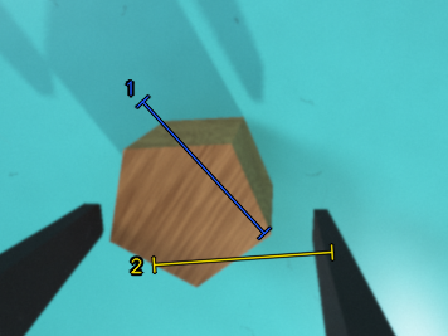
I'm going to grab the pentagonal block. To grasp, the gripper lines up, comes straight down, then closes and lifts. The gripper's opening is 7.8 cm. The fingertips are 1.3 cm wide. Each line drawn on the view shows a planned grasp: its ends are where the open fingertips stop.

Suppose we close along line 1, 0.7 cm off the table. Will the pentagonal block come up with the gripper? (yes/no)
yes
